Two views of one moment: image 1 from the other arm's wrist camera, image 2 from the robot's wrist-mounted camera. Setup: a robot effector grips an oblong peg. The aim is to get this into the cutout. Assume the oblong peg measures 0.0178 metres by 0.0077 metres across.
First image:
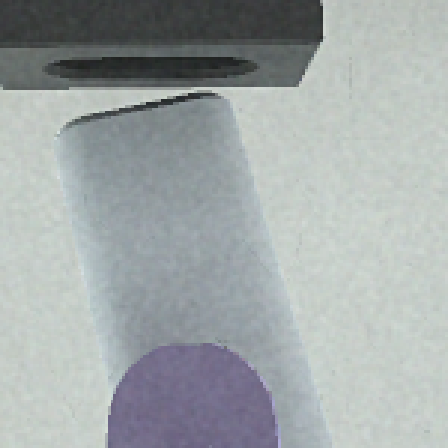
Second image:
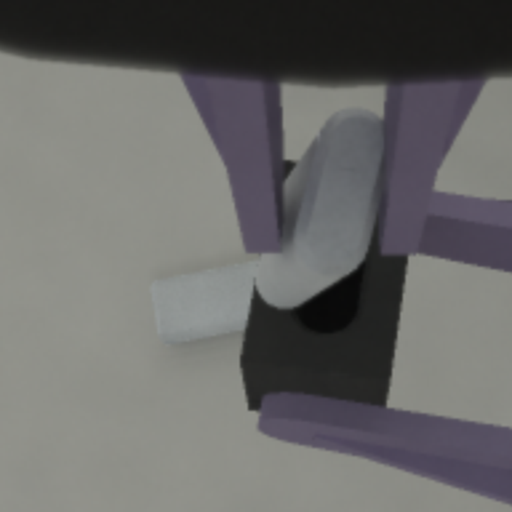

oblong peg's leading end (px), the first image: (139, 114)
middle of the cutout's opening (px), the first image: (150, 68)
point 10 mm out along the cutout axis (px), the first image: (151, 176)
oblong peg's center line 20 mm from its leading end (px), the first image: (193, 316)
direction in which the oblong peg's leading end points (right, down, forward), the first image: [-0.25, -0.87, 0.43]
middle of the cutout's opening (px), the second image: (332, 266)
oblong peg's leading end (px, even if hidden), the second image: (293, 243)
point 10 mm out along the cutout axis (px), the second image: (333, 236)
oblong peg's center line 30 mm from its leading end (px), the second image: (331, 204)
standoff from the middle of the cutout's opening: 3 mm
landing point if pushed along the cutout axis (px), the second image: (294, 253)
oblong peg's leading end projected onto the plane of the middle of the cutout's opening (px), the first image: (139, 79)

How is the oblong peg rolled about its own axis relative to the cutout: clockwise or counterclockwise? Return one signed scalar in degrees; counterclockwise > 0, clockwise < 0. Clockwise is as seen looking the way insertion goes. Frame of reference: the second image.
-4.5

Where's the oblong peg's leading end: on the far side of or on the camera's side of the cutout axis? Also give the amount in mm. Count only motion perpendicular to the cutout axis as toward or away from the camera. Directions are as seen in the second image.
far side, 2 mm

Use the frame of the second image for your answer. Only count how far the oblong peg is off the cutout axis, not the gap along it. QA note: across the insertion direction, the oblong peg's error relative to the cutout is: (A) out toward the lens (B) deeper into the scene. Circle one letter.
B

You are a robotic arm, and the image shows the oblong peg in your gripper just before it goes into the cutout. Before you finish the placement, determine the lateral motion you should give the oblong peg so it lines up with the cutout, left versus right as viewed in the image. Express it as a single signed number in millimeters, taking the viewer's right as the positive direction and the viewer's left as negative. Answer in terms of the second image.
+5 mm

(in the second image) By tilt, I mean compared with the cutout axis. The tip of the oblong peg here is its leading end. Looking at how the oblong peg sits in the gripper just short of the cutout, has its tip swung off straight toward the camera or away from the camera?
Its tip has swung 15.4° away from the camera.

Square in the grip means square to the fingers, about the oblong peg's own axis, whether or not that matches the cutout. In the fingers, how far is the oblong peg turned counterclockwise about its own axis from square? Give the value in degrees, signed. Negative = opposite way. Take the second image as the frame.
-13.7

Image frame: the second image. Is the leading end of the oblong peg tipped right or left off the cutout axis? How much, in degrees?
left, 8.8°

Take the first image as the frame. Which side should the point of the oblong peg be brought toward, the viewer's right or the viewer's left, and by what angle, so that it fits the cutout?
The viewer's right, 13.5°

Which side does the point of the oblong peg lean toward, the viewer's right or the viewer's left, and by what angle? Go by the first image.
The viewer's left, 13.5°

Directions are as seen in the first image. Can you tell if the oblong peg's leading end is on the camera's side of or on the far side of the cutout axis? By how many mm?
far side, 5 mm

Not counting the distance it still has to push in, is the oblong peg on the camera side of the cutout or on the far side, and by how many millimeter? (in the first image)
On the far side, 5 mm.
